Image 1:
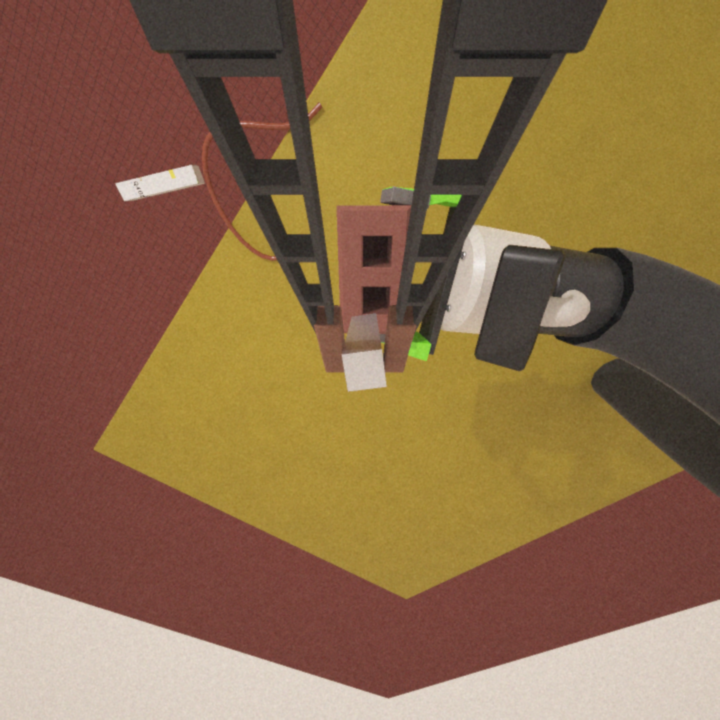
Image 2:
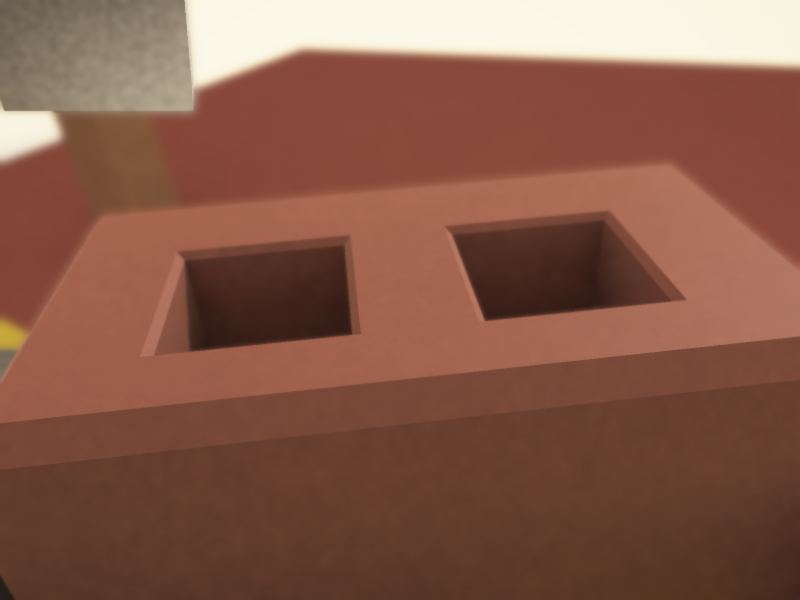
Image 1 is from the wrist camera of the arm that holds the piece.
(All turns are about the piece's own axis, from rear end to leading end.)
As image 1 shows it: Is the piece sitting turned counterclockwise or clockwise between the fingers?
Counterclockwise
